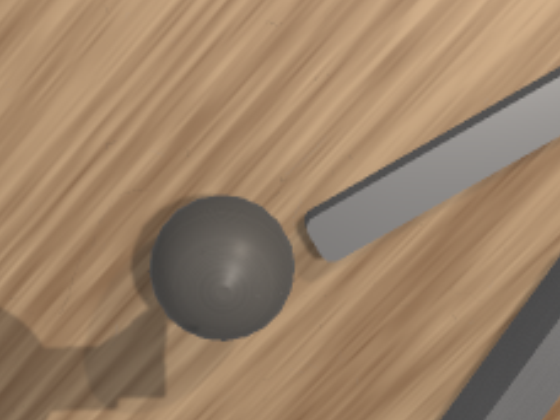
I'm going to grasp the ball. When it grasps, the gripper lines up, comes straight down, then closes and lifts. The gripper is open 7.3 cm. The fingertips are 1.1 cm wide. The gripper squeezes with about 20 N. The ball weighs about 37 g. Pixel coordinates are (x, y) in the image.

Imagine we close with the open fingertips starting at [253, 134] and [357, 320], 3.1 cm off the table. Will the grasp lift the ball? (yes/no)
no
